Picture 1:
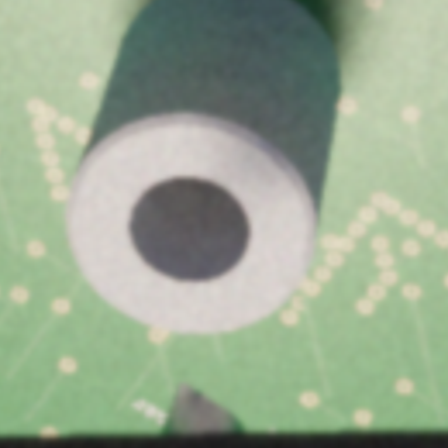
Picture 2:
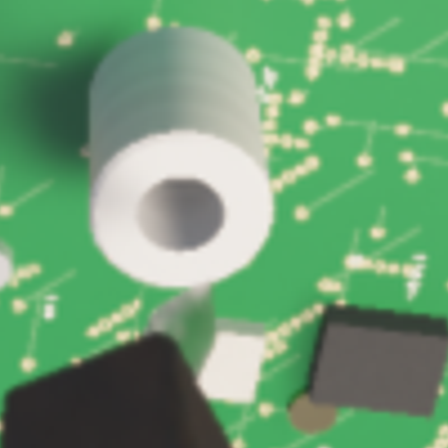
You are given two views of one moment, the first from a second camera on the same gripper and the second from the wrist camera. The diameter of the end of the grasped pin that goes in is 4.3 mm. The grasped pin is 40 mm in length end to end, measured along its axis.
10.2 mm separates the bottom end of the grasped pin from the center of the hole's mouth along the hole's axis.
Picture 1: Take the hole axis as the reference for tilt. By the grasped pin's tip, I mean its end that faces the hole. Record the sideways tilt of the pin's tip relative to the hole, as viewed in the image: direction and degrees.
Left, 13.1°
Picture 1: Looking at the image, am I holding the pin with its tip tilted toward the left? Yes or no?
Yes
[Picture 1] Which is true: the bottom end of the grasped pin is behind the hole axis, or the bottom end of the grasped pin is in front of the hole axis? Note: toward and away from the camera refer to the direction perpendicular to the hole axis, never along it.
Behind
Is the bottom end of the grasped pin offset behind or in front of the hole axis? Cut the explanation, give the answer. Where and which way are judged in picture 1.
Behind
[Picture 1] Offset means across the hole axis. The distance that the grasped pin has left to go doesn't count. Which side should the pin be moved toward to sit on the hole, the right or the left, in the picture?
left
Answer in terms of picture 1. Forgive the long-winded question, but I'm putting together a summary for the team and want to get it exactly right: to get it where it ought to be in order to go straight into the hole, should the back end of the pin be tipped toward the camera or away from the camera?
Away
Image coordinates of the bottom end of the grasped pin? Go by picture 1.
(183, 388)
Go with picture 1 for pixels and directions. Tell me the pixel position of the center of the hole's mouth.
(189, 229)
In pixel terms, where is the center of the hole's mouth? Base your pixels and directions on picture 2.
(180, 214)
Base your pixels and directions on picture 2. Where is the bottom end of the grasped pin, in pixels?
(207, 284)
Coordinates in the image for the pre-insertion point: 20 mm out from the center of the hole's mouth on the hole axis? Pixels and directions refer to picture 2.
(193, 414)
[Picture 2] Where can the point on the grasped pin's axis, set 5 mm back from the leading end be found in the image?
(188, 321)
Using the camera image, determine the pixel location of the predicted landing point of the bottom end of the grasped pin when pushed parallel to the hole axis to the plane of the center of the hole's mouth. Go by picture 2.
(200, 191)
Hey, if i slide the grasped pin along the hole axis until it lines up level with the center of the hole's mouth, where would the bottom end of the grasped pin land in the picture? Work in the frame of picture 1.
(213, 264)
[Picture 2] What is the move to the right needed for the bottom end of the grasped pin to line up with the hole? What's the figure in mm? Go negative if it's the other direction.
-1
